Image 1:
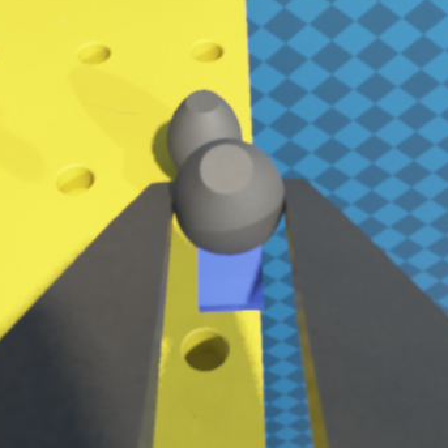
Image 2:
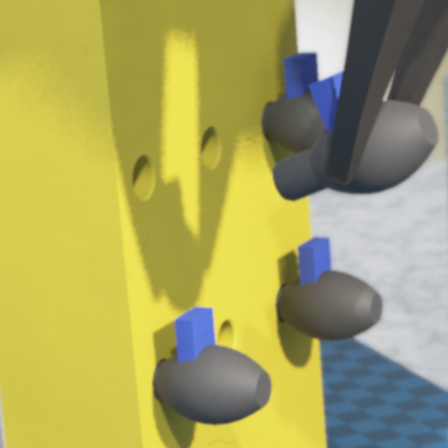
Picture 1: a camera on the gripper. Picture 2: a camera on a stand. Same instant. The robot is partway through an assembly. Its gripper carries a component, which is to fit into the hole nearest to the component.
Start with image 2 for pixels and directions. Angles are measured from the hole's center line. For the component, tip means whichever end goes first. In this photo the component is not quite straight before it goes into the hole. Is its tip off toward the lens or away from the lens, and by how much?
Away from the lens, 4°
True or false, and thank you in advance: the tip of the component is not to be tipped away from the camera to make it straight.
True
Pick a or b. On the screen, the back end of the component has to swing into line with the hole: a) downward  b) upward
a
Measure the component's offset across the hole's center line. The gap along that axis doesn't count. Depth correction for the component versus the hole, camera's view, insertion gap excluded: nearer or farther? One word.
farther
